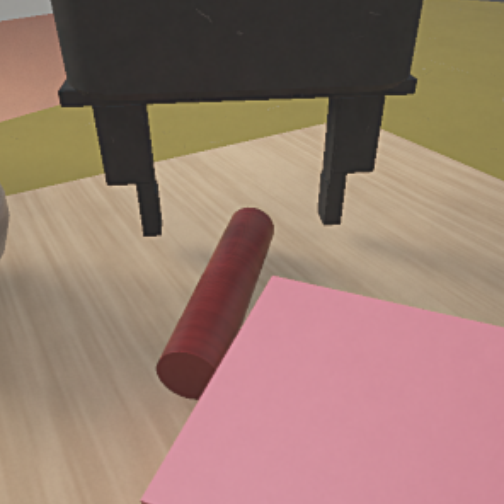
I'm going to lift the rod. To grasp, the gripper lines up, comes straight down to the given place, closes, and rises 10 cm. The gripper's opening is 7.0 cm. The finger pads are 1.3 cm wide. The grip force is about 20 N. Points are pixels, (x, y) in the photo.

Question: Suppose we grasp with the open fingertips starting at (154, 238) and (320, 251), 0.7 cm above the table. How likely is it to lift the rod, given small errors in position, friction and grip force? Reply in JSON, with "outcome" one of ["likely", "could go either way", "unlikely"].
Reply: {"outcome": "likely"}
